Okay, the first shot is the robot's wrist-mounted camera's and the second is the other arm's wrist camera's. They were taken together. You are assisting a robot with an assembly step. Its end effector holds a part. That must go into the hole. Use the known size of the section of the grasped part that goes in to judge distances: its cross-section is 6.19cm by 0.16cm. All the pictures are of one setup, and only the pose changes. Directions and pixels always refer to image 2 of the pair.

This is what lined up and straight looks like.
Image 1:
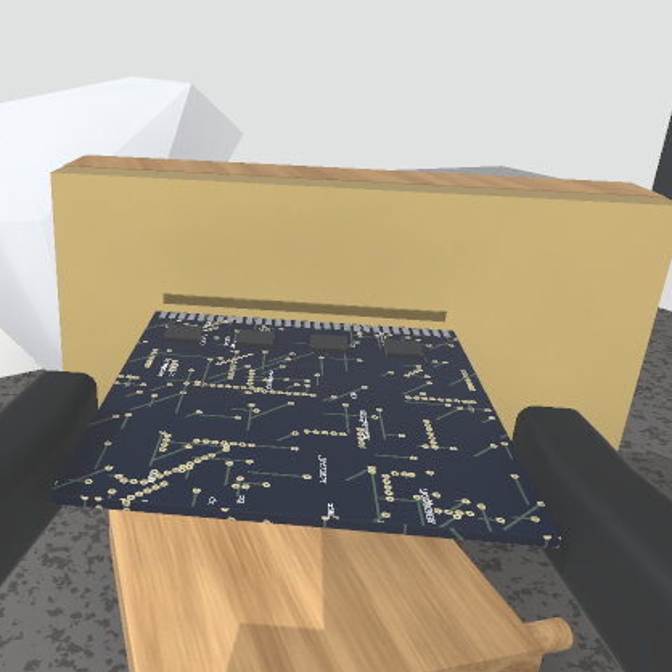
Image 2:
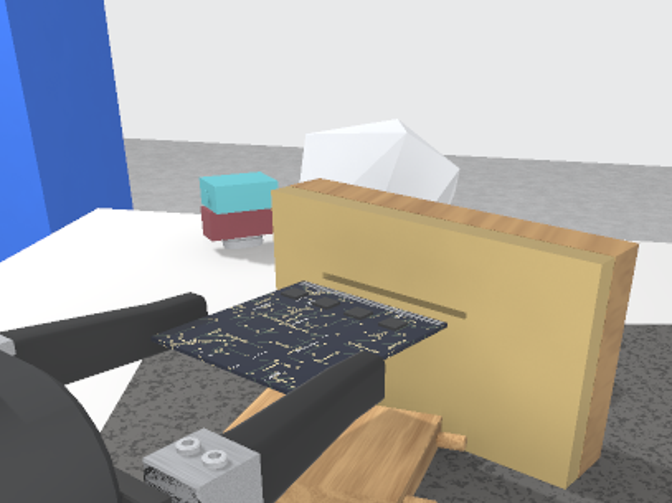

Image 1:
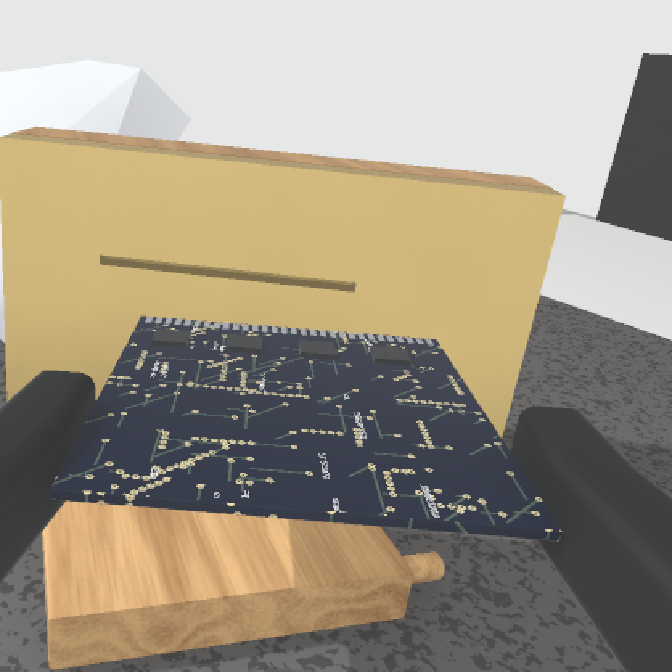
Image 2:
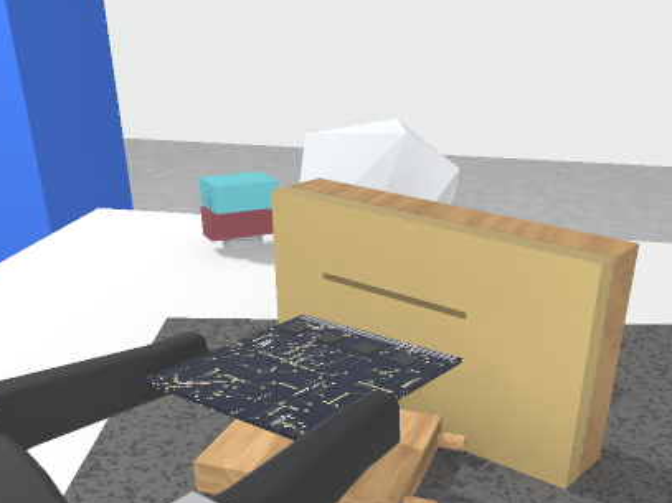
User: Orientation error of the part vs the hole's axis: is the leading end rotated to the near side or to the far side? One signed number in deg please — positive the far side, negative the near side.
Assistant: 2
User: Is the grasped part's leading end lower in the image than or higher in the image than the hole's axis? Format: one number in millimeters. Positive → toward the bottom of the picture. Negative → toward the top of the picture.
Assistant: 11.1
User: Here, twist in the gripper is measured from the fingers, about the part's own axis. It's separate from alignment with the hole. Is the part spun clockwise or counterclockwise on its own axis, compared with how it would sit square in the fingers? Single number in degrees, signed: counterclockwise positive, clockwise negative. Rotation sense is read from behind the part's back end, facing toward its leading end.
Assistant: -2
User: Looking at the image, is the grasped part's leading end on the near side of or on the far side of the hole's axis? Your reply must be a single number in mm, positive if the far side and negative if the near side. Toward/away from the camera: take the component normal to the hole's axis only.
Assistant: -11.3
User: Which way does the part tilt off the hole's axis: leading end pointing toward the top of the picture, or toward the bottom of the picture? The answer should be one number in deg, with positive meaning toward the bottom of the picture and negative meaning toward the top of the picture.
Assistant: 0

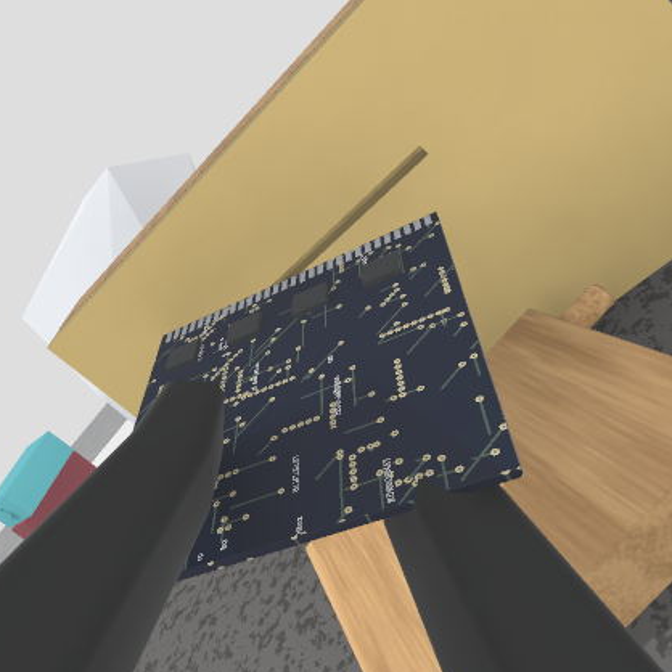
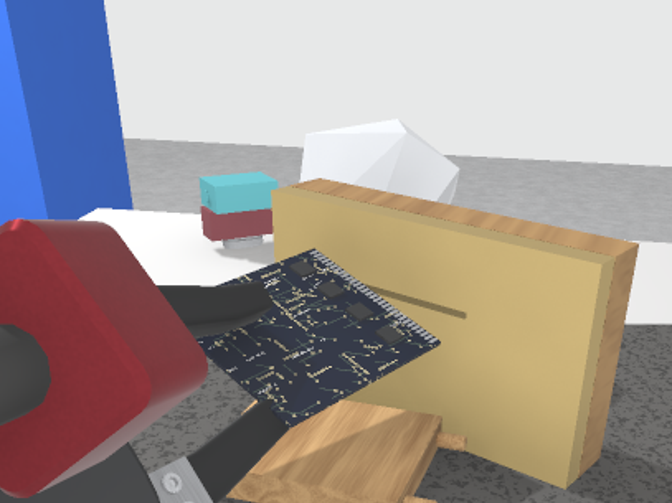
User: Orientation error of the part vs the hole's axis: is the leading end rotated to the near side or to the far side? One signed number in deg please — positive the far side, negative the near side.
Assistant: -6
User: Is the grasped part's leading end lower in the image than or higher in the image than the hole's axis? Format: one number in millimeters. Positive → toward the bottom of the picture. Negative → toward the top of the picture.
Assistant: -2.0
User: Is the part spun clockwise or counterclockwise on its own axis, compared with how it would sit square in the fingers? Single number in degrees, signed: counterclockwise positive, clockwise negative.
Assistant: 31
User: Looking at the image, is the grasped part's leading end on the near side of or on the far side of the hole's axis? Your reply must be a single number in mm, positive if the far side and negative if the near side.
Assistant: 3.4
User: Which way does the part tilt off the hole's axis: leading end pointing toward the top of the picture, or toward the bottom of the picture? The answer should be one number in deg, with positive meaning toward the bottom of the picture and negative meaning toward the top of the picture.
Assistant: -1

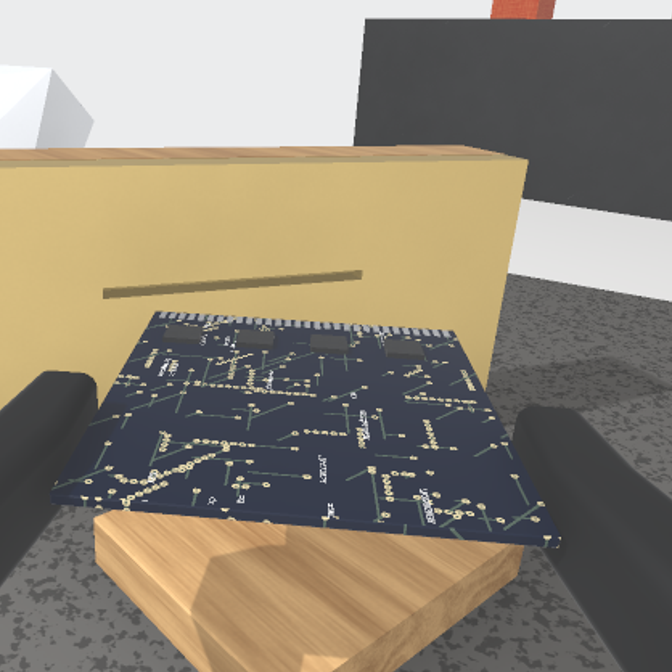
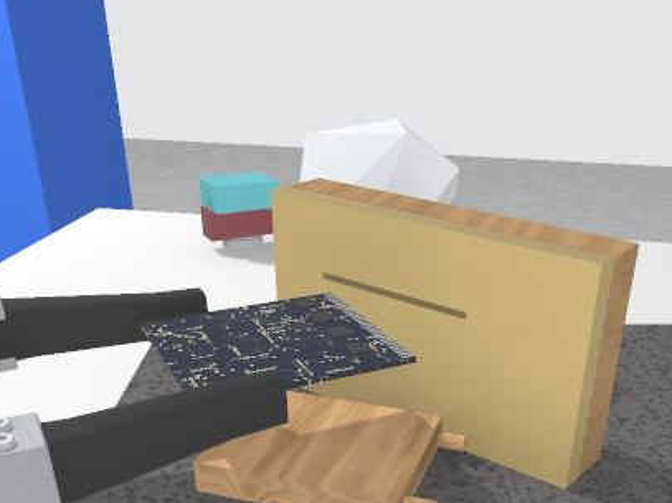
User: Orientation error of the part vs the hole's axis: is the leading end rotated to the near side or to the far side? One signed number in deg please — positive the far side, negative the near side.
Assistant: -22
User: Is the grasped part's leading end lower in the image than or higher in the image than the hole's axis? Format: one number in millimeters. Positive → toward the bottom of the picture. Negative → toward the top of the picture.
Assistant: 6.3
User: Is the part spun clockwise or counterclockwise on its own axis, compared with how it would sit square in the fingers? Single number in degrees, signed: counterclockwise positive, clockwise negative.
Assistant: 0
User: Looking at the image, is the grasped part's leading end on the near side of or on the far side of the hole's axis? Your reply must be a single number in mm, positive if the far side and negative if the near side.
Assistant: -4.0
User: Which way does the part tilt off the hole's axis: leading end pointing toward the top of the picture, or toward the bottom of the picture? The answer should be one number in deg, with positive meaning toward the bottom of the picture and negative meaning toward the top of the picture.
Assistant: 13

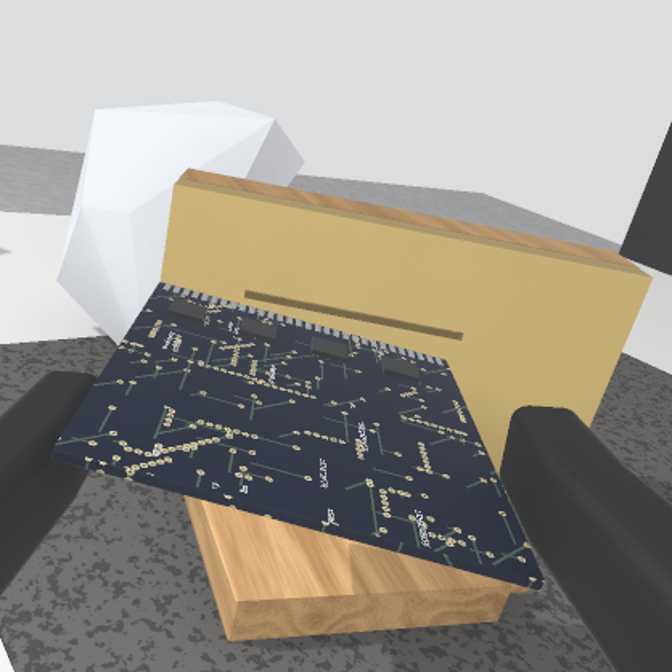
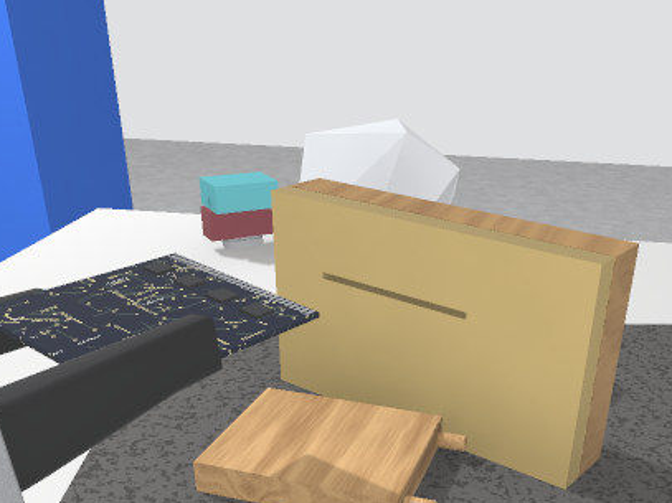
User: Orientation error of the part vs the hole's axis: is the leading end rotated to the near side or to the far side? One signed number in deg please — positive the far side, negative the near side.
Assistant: 0
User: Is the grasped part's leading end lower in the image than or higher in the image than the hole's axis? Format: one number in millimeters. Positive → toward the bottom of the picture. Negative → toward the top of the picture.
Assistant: -20.2
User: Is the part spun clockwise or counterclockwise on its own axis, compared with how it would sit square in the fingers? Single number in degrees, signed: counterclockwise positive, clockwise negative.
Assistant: -12
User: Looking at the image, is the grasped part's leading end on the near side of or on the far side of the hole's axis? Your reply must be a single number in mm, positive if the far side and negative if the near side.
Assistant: 8.8
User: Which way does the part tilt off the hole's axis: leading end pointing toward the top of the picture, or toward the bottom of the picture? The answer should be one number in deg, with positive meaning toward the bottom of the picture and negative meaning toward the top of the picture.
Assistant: 0
